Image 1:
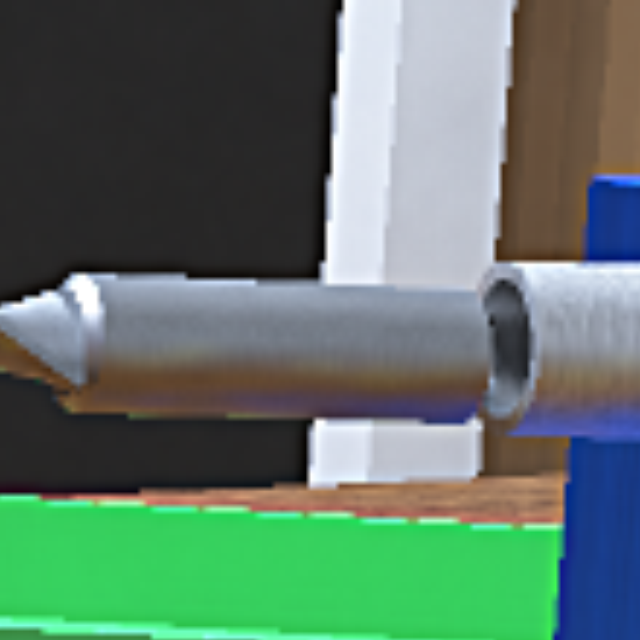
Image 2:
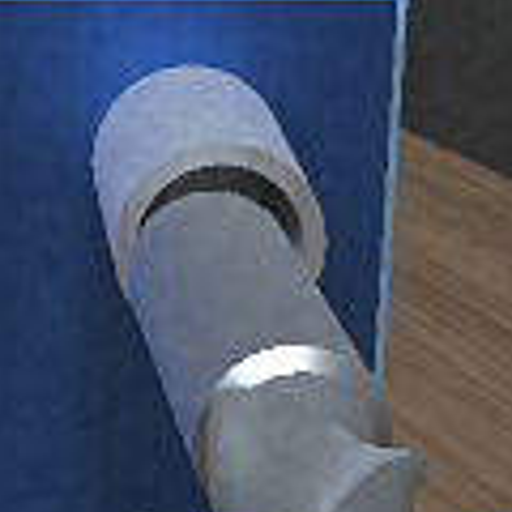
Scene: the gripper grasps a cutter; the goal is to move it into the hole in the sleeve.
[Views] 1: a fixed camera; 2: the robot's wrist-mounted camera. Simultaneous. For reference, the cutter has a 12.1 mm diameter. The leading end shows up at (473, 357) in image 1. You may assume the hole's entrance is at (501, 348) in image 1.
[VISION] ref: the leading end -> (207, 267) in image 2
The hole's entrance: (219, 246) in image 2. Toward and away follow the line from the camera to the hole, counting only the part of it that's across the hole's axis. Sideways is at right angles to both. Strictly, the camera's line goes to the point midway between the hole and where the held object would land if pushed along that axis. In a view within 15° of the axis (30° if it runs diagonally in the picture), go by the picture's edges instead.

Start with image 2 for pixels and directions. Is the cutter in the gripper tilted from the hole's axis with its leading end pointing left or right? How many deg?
2 deg left
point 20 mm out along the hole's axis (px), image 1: (295, 342)
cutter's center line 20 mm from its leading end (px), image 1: (270, 350)
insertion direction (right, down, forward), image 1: [0.95, 0.01, 0.33]
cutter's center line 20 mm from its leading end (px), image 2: (247, 349)
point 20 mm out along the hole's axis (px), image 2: (250, 328)
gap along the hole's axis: 0.2 cm
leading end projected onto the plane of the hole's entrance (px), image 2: (204, 259)
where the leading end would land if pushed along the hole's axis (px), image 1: (495, 357)
